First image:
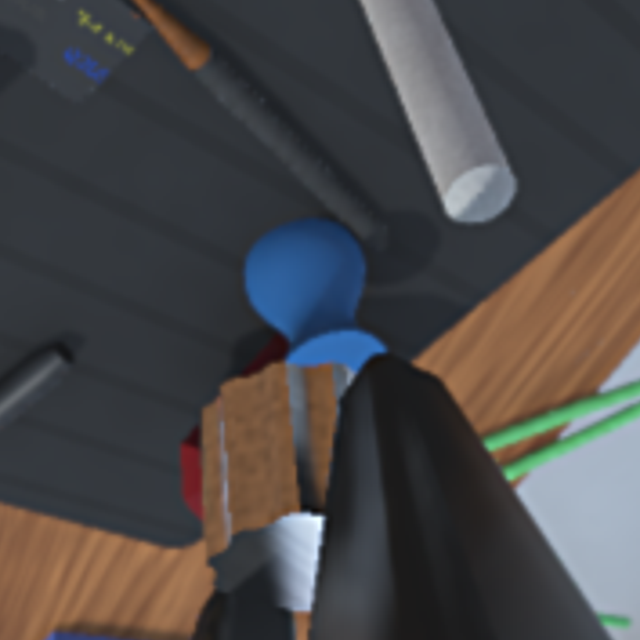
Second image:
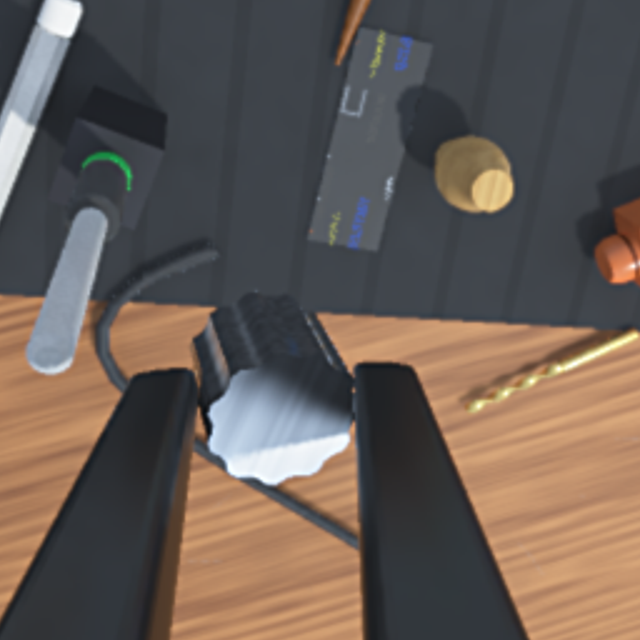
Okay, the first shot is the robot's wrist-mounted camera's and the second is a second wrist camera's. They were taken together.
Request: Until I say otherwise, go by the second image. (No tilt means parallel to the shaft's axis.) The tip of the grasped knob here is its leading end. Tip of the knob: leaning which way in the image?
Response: Left
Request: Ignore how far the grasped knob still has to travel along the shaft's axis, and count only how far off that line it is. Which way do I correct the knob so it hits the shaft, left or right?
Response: left
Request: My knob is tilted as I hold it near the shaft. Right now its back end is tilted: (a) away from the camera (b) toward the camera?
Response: a
